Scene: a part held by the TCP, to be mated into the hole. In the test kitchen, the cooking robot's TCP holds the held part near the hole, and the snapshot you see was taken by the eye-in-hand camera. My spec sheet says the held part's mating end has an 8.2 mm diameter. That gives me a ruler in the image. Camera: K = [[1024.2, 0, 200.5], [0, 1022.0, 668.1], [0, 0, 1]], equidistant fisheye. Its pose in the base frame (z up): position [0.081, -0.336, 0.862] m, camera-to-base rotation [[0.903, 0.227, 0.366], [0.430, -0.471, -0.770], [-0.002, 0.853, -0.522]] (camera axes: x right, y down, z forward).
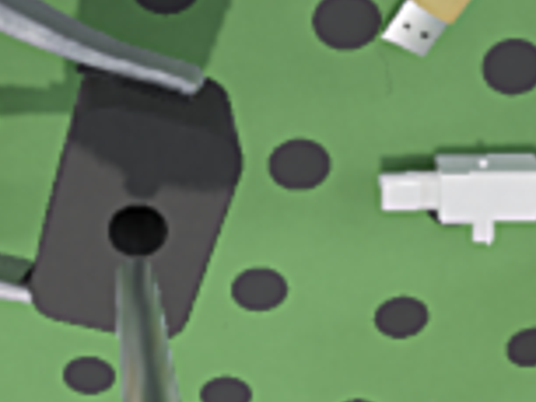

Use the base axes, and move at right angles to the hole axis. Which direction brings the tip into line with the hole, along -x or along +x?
+x
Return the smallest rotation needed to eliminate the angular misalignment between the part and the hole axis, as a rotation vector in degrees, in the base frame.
[2, -3, 1]
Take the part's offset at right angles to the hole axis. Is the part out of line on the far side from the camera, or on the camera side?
On the camera side, 2.3 mm.
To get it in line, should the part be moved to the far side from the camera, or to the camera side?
To the far side from the camera, 2.3 mm.
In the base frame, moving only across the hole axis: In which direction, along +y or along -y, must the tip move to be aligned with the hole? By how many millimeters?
-y, 2.0 mm
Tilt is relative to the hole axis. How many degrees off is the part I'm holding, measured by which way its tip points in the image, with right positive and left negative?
-4°
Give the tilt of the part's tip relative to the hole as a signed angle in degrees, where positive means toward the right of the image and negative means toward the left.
-4°
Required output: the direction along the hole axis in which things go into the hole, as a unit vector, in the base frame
[0.04, -0.18, -0.98]
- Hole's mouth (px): (137, 231)
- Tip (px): (134, 275)
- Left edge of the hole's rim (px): (107, 230)
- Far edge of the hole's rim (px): (136, 257)
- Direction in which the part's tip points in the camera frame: [-0.11, -0.74, 0.67]
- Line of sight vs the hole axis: 24°
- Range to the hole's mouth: 19.3 cm
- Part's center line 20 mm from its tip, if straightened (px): (133, 335)
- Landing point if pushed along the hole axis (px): (136, 219)
